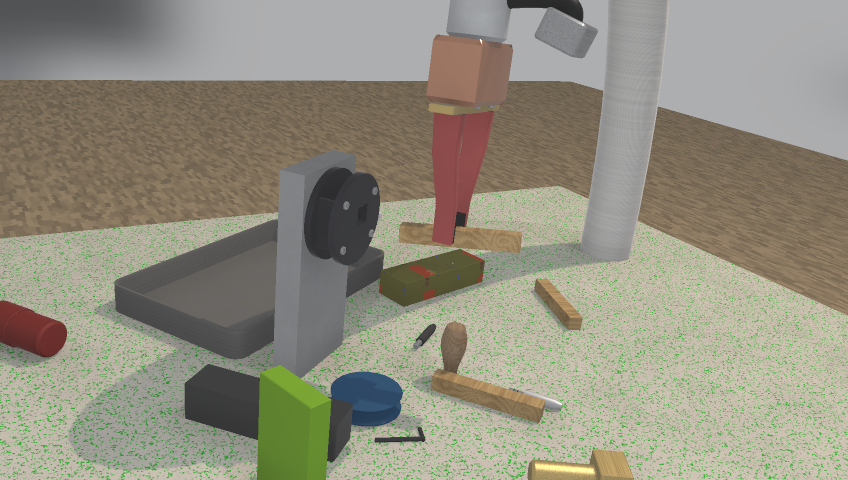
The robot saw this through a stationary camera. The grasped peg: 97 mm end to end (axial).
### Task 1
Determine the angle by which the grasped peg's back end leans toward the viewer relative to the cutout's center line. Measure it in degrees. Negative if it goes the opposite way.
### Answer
-11
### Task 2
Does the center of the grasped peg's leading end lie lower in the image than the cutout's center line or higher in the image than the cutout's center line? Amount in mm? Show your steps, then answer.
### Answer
Tip at (400, 232), cutout at (362, 214)
Gap along the axis ≈ 35.4 mm
Pushed straight in, it lands at (362, 222)
Its miss has a component of 7.4 px toward the bottom of the picture
Scale that way ≈ 1.21 px/mm
Offset = 7.4 / 1.21 = 6.1 mm
=> 6.1 mm lower
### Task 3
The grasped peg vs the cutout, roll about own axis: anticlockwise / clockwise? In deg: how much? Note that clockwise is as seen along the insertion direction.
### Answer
6 degrees clockwise
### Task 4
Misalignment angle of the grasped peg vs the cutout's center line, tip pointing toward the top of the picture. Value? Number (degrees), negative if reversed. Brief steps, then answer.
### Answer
Tip at (400, 232)
50 mm back along its center line: (462, 237)
If it were straight, that would be at (457, 246)
The difference has a component of 10.0 px toward the top of the picture
At about 1.26 px/mm, that's 10.0 / 1.26 = 7.9 mm
Its back end leans asin(7.9 / 50) = 9° that way, so its tip points toward the bottom of the picture
=> -9
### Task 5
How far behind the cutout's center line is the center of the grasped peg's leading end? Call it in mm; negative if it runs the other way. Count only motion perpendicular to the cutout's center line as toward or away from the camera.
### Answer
2.9
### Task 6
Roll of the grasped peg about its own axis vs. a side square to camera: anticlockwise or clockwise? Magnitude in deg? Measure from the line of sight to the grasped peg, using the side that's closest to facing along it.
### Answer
13 degrees anticlockwise
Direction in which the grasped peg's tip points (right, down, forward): [-0.98, -0.09, 0.15]
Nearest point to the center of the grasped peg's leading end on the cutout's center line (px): (401, 224)
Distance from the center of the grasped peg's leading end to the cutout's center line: 6.7 mm
